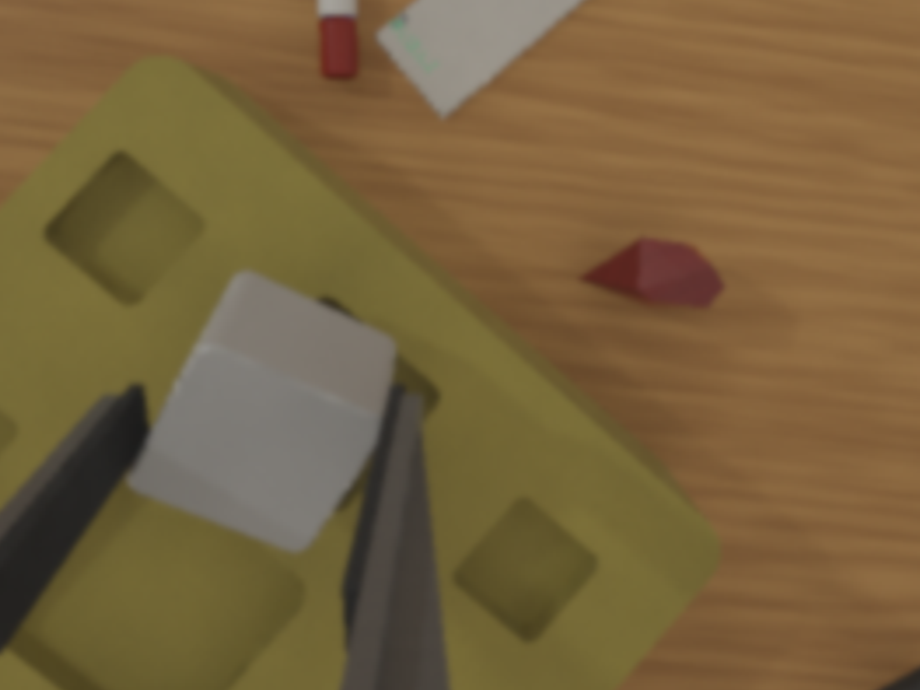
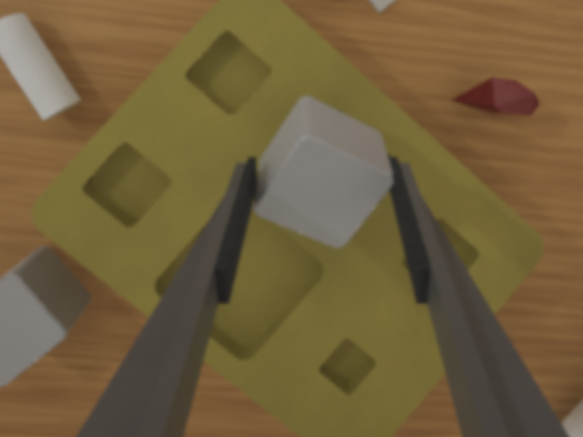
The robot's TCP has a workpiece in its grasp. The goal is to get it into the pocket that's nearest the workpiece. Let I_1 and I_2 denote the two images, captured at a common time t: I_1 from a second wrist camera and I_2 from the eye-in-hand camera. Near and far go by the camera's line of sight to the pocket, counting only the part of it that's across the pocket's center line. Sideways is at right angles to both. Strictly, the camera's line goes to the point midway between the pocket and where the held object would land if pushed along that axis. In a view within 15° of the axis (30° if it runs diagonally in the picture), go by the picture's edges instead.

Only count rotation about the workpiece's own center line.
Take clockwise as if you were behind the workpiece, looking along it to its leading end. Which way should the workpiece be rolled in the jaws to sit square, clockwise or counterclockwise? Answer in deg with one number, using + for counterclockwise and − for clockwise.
+31
